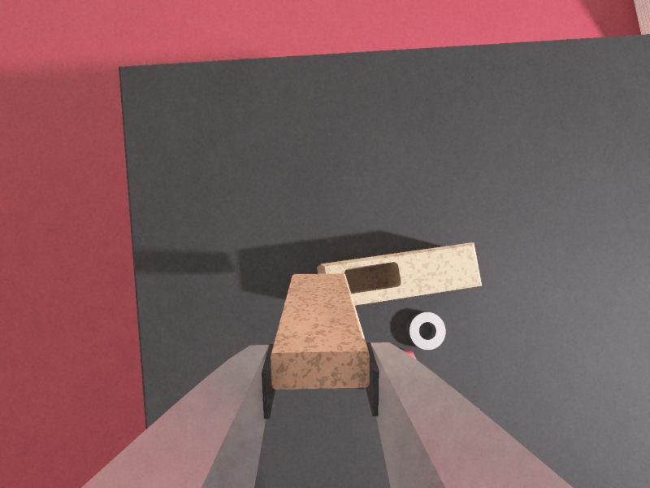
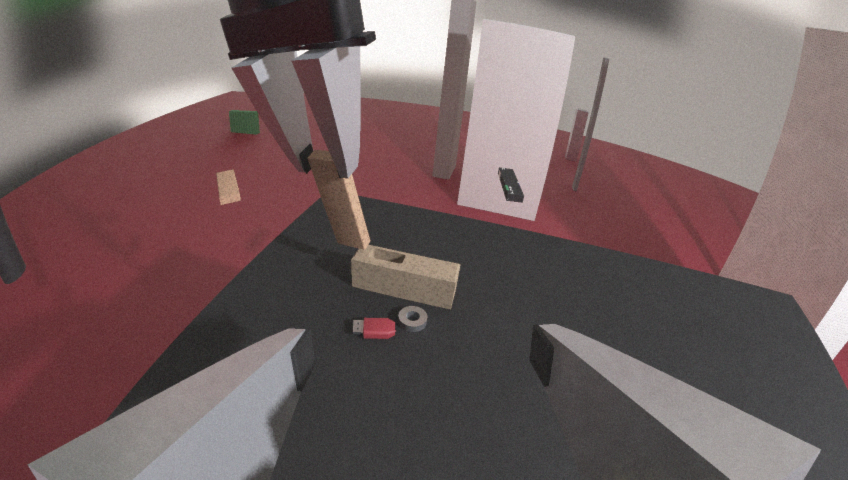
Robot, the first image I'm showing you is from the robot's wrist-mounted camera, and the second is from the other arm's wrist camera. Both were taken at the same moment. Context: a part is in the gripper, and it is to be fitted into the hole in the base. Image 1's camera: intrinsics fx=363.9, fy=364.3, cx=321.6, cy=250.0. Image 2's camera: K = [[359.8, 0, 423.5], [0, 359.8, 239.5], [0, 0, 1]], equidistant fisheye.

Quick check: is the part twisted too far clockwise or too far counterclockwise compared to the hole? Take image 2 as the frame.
clockwise

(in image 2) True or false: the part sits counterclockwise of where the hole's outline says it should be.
False.

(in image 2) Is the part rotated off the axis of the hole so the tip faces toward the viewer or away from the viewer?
Away

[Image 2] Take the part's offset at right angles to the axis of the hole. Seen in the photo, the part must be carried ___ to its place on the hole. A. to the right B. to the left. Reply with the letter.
A

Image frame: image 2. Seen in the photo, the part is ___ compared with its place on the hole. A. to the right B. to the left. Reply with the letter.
B

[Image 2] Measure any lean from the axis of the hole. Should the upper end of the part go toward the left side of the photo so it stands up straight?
No

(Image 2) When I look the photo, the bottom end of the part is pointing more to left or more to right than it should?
right

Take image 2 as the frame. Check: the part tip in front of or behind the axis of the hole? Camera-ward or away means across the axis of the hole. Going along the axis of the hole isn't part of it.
Behind

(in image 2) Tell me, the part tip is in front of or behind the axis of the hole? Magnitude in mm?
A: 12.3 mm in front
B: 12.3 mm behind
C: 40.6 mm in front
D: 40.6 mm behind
B
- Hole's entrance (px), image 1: [372, 277]
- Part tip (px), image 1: [318, 284]
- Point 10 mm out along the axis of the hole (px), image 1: [376, 277]
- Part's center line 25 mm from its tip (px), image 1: [319, 297]
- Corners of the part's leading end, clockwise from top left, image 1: [292, 274], [345, 273], [345, 294], [292, 295]
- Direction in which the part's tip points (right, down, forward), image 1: [-0.01, -0.18, 0.98]
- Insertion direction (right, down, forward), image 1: [-0.09, 0.10, 0.99]
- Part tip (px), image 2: [353, 241]
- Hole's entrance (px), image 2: [386, 255]
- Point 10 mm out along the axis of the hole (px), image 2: [387, 246]
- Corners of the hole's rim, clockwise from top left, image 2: [372, 247], [406, 254], [401, 264], [367, 256]
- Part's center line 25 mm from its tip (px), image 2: [347, 222]
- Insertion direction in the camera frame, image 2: [-0.09, 0.83, 0.55]
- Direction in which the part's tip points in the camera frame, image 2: [0.08, 0.68, 0.73]
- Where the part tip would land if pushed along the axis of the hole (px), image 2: [353, 247]
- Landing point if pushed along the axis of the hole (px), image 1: [318, 284]

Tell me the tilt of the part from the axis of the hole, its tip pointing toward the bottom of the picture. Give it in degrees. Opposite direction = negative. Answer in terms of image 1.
-16.5
